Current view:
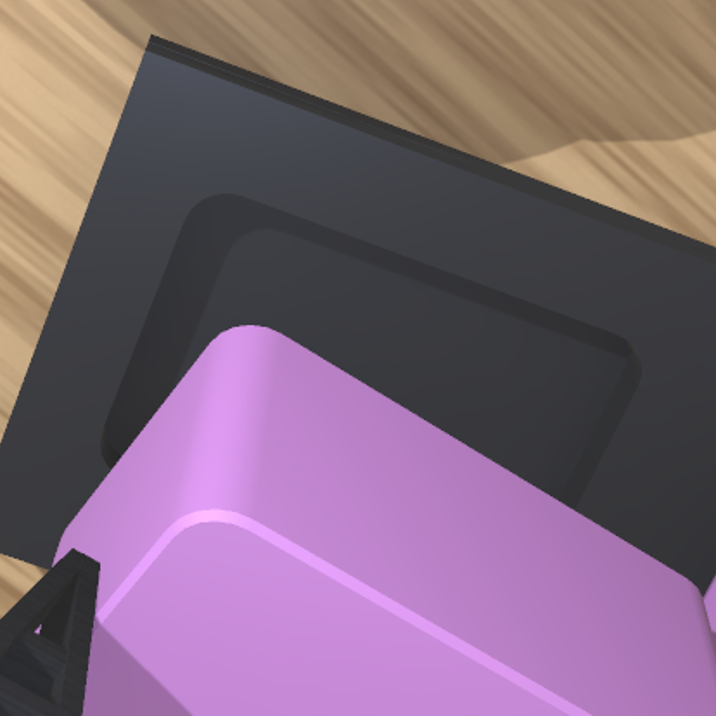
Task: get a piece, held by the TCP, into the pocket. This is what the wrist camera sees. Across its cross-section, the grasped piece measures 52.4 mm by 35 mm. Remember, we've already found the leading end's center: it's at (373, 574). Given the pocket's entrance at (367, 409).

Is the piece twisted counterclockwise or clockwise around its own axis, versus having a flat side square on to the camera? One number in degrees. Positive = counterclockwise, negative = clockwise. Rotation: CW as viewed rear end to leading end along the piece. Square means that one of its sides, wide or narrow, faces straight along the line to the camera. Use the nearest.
-34

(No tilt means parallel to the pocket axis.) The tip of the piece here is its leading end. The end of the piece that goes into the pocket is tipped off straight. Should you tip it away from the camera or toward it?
away

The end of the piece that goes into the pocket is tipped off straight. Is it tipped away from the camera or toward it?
toward

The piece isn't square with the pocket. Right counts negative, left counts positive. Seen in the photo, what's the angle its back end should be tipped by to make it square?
-9°

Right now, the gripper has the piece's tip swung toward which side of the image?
Right

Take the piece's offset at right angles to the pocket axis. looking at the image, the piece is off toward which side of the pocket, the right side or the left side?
the left side

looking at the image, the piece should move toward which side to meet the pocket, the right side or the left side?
the right side

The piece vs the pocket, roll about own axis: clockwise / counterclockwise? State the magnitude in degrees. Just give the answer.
Clockwise, 12°

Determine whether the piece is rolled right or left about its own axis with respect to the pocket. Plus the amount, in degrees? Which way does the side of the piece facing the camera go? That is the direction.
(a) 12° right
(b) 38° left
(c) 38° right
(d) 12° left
a

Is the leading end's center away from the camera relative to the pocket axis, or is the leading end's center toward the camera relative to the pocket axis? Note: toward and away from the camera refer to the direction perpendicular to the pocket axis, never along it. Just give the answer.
Away

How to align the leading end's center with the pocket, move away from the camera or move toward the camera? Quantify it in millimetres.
Toward, 4.5 mm
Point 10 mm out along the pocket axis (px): (376, 449)
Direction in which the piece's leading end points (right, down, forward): [0.14, -0.47, 0.87]
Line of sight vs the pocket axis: 25°
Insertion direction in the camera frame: [0.02, -0.28, 0.96]
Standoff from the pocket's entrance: 26.2 mm
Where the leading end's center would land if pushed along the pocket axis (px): (349, 450)
